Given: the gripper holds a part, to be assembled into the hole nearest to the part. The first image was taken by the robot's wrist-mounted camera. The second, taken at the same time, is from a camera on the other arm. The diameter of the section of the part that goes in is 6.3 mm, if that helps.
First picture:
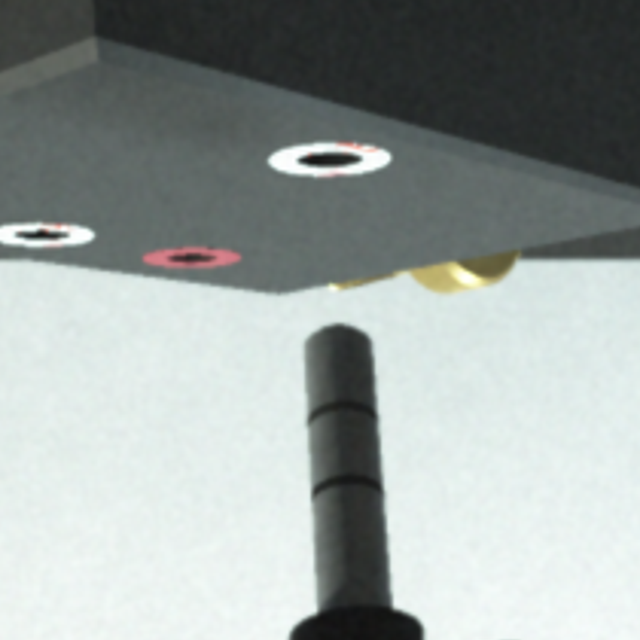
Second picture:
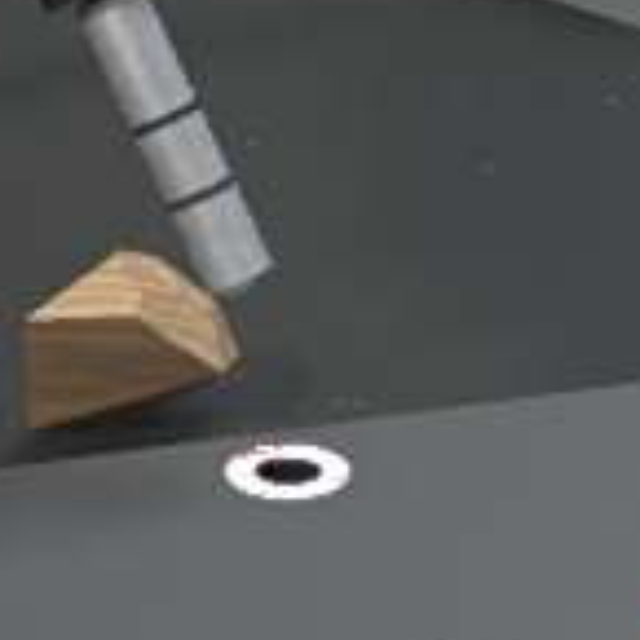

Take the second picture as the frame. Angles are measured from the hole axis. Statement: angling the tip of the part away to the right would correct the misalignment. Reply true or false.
false

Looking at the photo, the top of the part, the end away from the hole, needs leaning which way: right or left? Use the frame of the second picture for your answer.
right
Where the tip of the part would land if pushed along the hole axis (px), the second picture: [242, 462]
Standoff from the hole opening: 17 mm
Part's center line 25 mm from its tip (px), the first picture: [353, 581]
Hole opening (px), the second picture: [288, 471]
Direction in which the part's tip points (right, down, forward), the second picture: [0.41, 0.91, 0.10]

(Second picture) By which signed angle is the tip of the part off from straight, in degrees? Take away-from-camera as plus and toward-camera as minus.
-14°

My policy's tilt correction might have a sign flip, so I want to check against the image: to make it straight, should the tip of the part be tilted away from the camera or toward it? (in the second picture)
The tip should be tilted away from the camera.
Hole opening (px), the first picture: [329, 159]

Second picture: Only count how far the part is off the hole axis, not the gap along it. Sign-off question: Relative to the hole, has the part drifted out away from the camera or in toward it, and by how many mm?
Out away from the camera, 2 mm

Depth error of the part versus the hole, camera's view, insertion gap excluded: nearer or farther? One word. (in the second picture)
farther
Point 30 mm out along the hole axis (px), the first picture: [342, 479]
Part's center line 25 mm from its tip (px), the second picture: [128, 38]
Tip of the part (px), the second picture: [244, 287]
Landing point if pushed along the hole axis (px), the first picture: [330, 146]
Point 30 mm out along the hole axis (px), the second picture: [293, 164]
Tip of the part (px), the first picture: [337, 338]
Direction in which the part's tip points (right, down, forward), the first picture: [-0.08, -0.87, 0.48]
